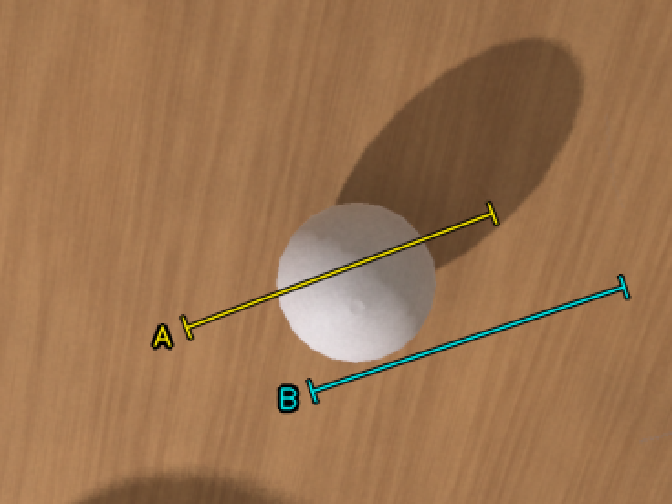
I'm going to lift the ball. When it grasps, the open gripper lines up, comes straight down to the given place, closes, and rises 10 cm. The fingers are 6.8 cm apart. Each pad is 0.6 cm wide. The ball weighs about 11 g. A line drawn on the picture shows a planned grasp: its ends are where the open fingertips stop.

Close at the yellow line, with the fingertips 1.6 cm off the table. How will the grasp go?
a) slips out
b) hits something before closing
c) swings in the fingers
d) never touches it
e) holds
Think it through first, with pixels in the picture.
Open fingertips: [186, 327] and [492, 213]
Way in: clear.
The fingers overlap it by 1.7 cm from their tips.
Width at the pads: 3.2 cm
Once gripped, the pads press on it head-on.
Weight: about 11 g
Center of mass: [356, 282], 0.4 cm horizontally from the middle of where it's gripped
The pads can hold that.
Answer: e
